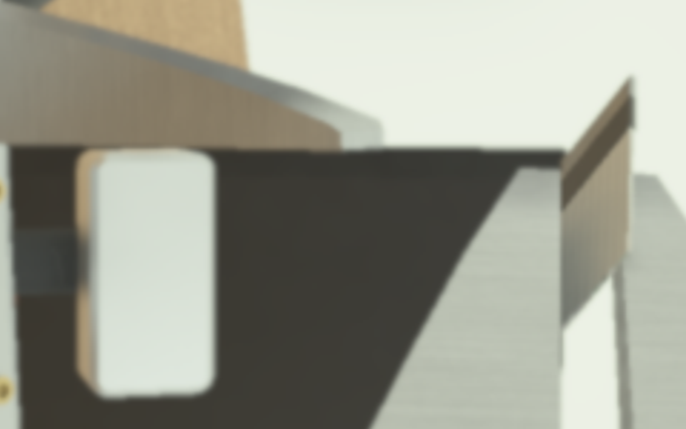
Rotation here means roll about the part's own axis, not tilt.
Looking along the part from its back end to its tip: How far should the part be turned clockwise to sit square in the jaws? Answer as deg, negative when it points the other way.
-32
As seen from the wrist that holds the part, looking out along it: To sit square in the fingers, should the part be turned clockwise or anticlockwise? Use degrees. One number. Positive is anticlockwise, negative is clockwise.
32
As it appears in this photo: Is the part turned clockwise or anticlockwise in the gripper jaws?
Clockwise
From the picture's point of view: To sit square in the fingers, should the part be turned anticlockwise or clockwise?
Anticlockwise
